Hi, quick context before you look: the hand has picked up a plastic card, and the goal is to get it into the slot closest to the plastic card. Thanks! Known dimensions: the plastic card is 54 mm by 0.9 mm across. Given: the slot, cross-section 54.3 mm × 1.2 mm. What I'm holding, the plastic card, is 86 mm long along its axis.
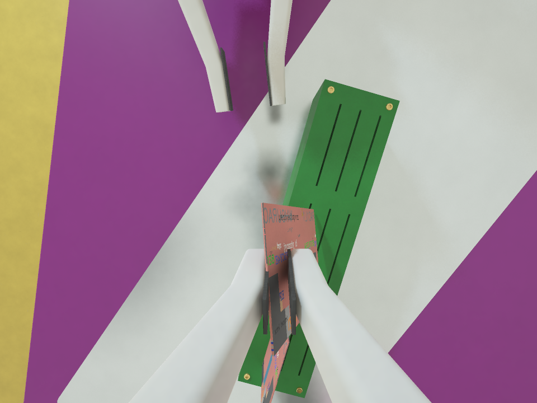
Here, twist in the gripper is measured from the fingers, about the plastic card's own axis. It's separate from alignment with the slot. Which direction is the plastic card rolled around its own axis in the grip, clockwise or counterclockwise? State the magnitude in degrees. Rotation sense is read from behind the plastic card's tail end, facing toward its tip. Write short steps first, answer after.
Across its tip, its midline runs from [313, 211] to [320, 291]
Square in the fingers, that would run from [316, 211] to [317, 290]
So it's rolled about 4° counterclockwise
Answer: counterclockwise, 4°
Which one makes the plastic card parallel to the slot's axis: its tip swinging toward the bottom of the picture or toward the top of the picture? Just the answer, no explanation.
up
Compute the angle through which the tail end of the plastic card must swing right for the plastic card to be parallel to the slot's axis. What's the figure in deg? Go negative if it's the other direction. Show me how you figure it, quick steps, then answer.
Tip at [316, 250]
50 mm back along its center line: [295, 262]
If it were straight, that would be at [334, 281]
The difference has a component of 38.5 px left
At about 2.11 px/mm, that's 38.5 / 2.11 = 18.2 mm
Its tail end leans asin(18.2 / 50) = 21° that way, so its tip points right
Answer: 21
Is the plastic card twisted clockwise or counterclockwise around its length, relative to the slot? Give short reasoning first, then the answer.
Across its tip, its midline runs from [313, 211] to [320, 291]
Matched to the slot, that would run from [328, 213] to [305, 287]
So it's rolled about 22° counterclockwise
Answer: counterclockwise
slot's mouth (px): [318, 247]
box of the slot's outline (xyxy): [306, 210, 330, 283]
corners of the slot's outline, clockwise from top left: [329, 210], [330, 210], [308, 283], [306, 282]
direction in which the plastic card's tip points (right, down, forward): [0.37, 0.05, 0.93]
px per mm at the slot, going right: 1.5
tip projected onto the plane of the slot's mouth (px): [314, 247]
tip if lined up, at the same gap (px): [320, 250]
